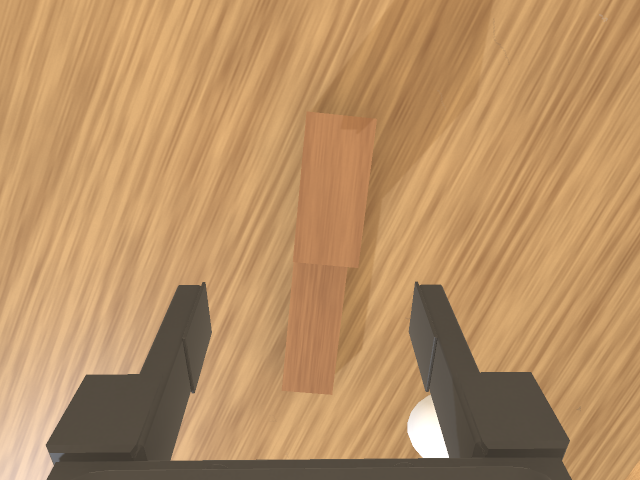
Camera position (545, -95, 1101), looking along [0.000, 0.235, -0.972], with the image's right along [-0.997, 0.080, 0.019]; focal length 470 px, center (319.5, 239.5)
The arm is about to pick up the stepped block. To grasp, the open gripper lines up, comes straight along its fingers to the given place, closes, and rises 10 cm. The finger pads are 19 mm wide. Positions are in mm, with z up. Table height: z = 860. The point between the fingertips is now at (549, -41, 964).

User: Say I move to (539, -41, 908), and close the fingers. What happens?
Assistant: It's held firmly, and lifts cleanly.

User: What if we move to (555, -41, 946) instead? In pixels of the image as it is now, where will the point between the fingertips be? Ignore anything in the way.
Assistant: (295, 289)

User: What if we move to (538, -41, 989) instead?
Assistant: (352, 340)
